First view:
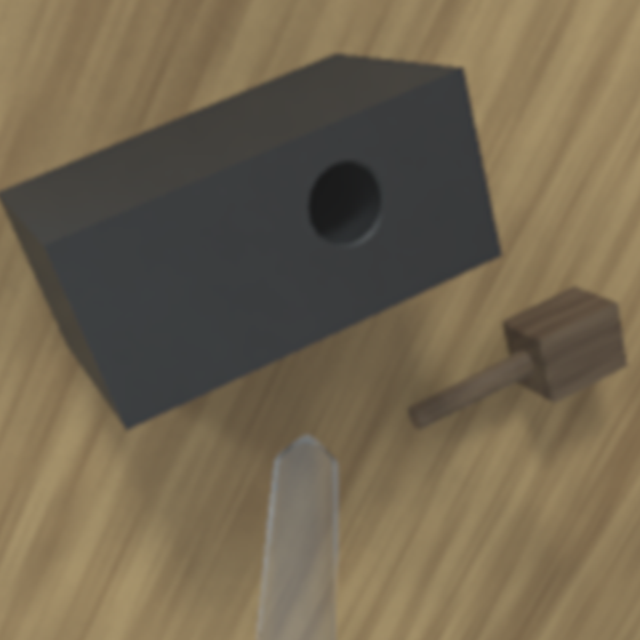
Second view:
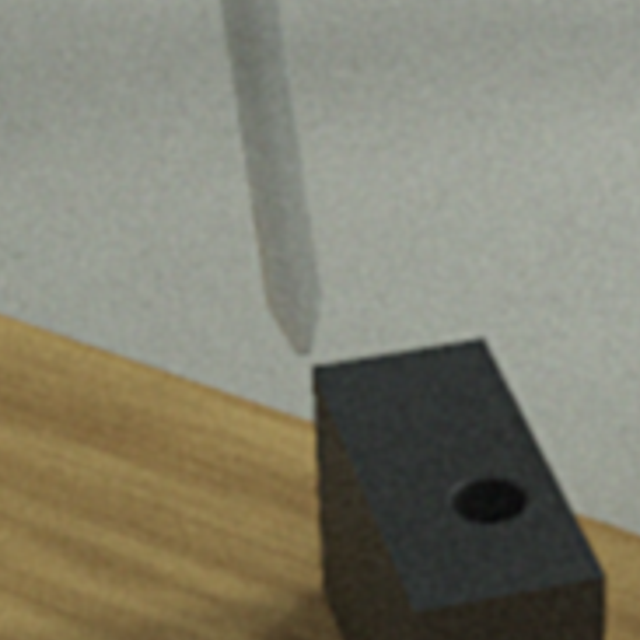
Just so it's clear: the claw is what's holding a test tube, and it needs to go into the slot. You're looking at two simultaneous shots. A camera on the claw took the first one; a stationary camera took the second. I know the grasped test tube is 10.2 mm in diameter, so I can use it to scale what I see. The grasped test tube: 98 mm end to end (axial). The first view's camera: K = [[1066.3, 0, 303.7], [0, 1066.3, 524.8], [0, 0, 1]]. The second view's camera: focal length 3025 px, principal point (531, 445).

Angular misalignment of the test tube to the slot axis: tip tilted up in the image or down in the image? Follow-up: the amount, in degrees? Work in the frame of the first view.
up, 8°

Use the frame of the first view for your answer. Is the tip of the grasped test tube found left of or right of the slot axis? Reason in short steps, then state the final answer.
Tip at (307, 441), slot at (346, 204)
Gap along the axis ≈ 20.2 mm
Pushed straight in, it lands at (265, 402)
Its miss has a component of 82.1 px left
Scale that way ≈ 5.28 px/mm
Offset = 82.1 / 5.28 = 15.5 mm
Answer: left

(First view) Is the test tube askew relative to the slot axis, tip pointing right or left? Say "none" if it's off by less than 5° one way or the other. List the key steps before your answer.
Tip at (307, 441)
30 mm back along its center line: (301, 548)
If it were straight, that would be at (387, 515)
The difference has a component of 78.8 px left
At about 6.54 px/mm, that's 78.8 / 6.54 = 12.0 mm
Its rear end leans asin(12.0 / 30) = 24° that way, so its tip points right
Answer: right

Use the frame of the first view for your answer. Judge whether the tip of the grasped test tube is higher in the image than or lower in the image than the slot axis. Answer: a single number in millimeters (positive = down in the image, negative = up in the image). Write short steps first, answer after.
Tip at (307, 441), slot at (346, 204)
Gap along the axis ≈ 20.2 mm
Pushed straight in, it lands at (265, 402)
Its miss has a component of 189.2 px down in the image
Scale that way ≈ 5.59 px/mm
Offset = 189.2 / 5.59 = 33.8 mm
Answer: 33.8

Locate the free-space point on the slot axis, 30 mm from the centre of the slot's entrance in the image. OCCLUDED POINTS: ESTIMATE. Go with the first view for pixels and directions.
(429, 237)

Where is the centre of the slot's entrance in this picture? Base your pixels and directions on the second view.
(488, 499)

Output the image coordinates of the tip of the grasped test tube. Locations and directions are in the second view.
(302, 353)

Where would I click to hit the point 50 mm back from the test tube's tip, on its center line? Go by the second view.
(261, 76)

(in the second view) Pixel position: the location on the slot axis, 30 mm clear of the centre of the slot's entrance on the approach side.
(487, 360)

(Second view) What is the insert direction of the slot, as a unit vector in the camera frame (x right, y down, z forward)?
[0.00, 0.81, 0.59]

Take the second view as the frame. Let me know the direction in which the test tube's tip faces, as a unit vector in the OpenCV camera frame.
[0.13, 0.97, 0.20]

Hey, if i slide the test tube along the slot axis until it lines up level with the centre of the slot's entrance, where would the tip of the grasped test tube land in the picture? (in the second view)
(307, 444)

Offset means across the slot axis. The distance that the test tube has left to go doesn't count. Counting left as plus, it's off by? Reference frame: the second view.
32.5 mm

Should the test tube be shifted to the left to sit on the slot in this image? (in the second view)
No
